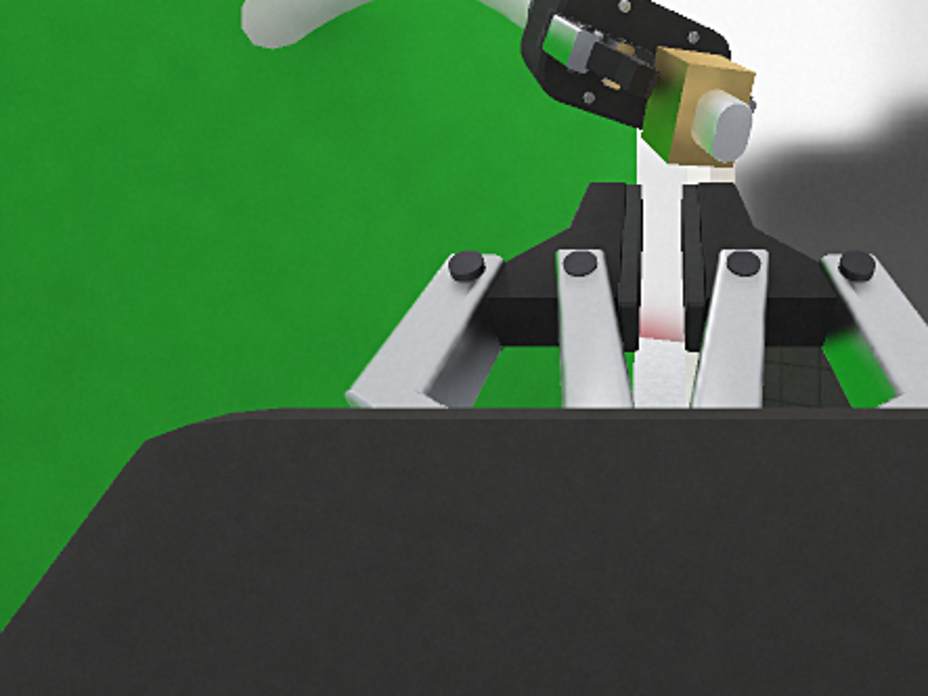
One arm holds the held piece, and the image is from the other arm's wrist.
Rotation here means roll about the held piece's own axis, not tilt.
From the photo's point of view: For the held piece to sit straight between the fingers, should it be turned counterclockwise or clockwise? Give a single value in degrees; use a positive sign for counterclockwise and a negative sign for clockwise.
-13.3
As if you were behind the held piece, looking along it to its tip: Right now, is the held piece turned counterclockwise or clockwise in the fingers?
Clockwise
